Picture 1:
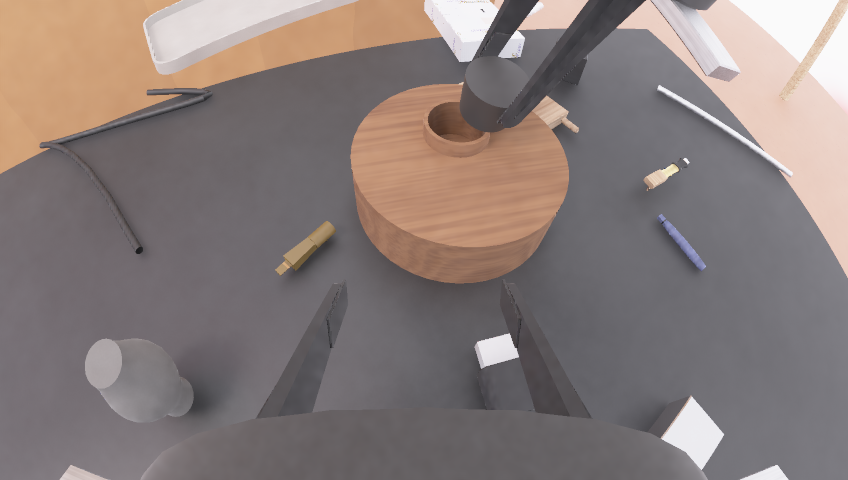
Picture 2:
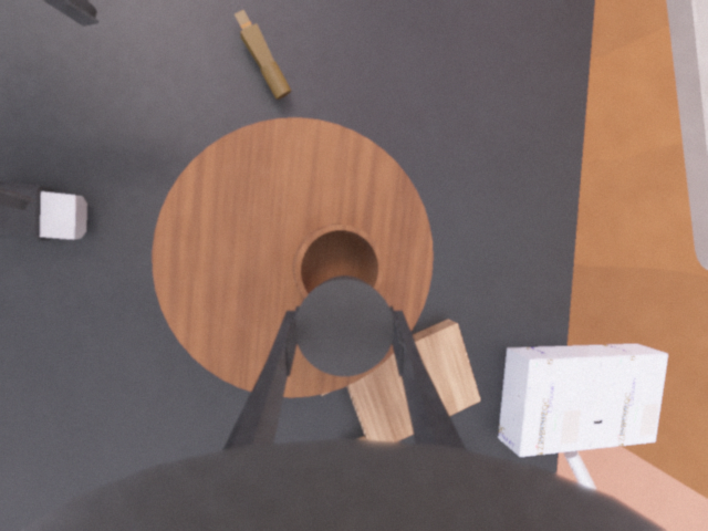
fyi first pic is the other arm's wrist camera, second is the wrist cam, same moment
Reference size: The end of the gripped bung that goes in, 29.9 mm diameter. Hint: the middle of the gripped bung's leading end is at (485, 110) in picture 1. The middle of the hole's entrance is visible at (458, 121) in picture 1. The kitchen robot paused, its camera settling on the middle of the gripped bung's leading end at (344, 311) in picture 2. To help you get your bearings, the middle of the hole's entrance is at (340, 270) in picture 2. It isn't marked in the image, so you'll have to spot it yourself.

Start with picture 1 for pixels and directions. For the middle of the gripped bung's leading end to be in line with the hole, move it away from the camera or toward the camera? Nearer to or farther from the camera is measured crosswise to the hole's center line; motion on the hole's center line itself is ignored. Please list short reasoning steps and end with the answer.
Picture 1: leading end at (485, 110), hole at (458, 121)
Picture 2: leading end at (344, 311), hole at (340, 270)
Let g be the gap along the axis, d the offset away from picture 1's camera, and s the offset to the right in picture 1
s ≈ 12.7 mm
In picture 1 it looks 7.9 mm out along the axis: 0.75 g + 0.66 d - 0.03 s = 7.9
In picture 2 it looks 8.9 mm out along the axis: 0.26 g + 0.96 d - 0.03 s = 8.9
Solving: g = 3.3 mm, d = 8.8 mm
Final answer: Toward

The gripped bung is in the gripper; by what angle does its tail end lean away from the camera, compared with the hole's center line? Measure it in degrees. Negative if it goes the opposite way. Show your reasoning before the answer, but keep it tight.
If it were straight, the gripped bung would be seen about 51° from end-on
It's seen about 40° from end-on
Its tail end leans 51 - 40 = 11° toward the camera, so its leading end points away from the camera
Final answer: -11

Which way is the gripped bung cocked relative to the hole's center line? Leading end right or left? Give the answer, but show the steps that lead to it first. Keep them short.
Leading end at (485, 110)
20 mm back along its center line: (496, 85)
If it were straight, that would be at (492, 78)
The difference has a component of 5.2 px right
At about 2.13 px/mm, that's 5.2 / 2.13 = 2.4 mm
Its tail end leans asin(2.4 / 20) = 7° that way, so its leading end points left
Final answer: Left

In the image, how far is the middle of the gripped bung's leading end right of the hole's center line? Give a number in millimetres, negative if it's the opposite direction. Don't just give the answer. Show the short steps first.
Leading end at (485, 110), hole at (458, 121)
Gap along the axis ≈ 3.4 mm
Pushed straight in, it lands at (484, 115)
Its miss has a component of 25.1 px right
Scale that way ≈ 1.98 px/mm
Offset = 25.1 / 1.98 = 12.7 mm
Final answer: 12.7

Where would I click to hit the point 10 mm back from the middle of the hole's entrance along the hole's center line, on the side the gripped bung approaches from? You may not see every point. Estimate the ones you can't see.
(460, 105)

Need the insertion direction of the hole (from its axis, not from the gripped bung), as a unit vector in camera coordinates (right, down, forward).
[-0.05, 0.52, 0.85]

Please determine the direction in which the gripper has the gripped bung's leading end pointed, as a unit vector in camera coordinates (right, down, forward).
[-0.13, 0.31, 0.94]

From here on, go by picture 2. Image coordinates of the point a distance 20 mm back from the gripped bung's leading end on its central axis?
(344, 325)

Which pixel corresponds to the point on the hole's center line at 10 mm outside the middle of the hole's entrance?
(347, 273)

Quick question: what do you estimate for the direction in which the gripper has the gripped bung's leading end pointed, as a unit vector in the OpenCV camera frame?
[0.00, -0.12, 0.99]

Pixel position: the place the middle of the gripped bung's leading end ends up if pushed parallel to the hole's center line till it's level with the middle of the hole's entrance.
(342, 309)

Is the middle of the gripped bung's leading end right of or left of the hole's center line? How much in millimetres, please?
Right, 0.7 mm
